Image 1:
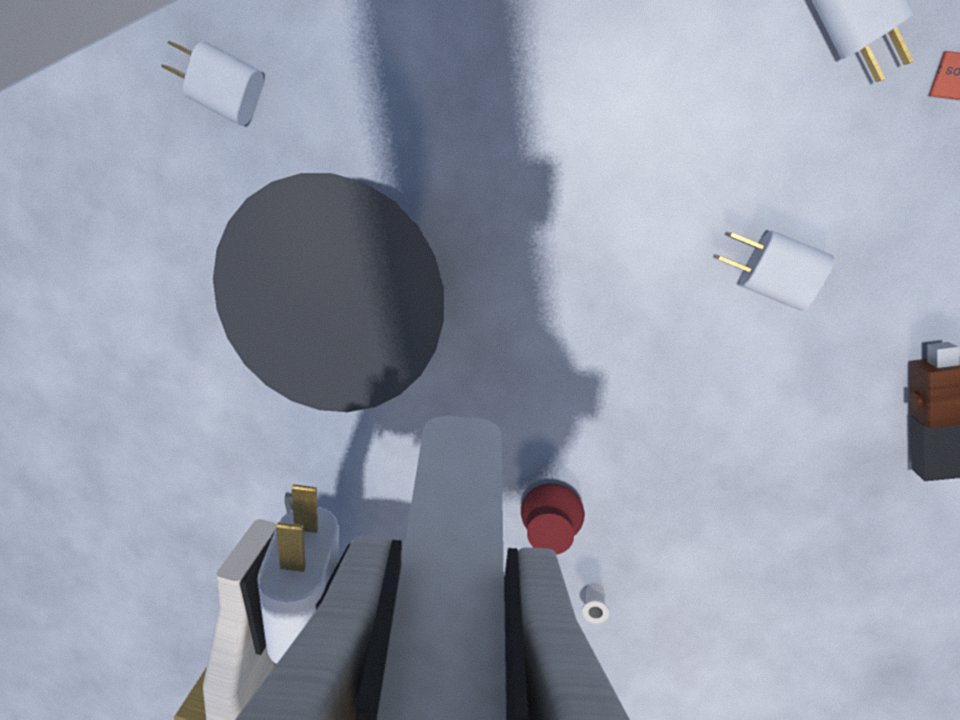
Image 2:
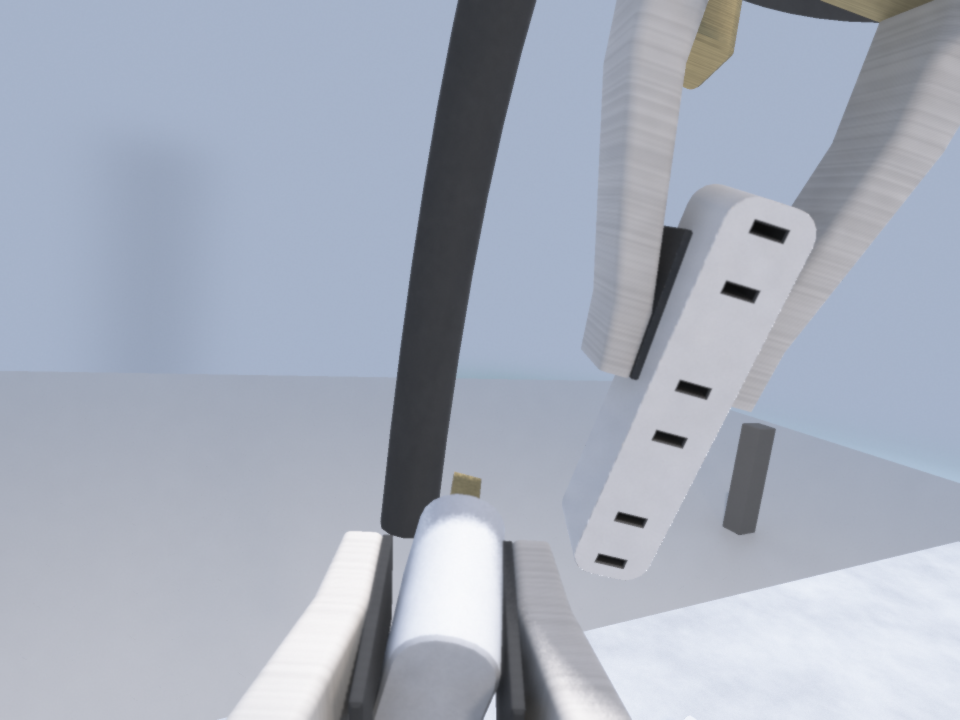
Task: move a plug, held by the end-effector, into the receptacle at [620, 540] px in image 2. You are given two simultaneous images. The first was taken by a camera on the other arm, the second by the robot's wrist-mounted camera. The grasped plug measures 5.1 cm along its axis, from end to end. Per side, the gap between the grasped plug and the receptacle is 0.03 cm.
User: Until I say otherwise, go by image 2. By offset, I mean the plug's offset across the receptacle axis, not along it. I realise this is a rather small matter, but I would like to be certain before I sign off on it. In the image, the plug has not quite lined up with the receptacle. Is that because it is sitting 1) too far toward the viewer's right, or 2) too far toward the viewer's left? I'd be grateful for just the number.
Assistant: 2
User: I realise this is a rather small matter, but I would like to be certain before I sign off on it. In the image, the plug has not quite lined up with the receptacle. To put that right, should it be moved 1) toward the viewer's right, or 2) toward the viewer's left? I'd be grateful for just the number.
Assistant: 1
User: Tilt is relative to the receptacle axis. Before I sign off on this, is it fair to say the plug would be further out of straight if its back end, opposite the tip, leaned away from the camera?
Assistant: Yes
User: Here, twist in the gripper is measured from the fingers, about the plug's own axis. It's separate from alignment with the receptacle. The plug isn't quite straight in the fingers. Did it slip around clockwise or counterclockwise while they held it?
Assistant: It slipped around clockwise, 12 degrees.
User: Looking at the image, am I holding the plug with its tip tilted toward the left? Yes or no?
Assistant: No
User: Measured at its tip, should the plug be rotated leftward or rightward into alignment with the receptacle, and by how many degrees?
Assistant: Leftward, 5°
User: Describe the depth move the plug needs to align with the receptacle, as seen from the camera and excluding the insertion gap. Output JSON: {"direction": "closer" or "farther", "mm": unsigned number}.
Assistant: {"direction": "farther", "mm": 20.1}
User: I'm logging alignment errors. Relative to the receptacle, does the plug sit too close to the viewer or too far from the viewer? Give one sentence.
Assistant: It sits too close to the viewer.
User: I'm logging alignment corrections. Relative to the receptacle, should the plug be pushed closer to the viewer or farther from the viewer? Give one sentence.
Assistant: It should be pushed farther from the viewer.
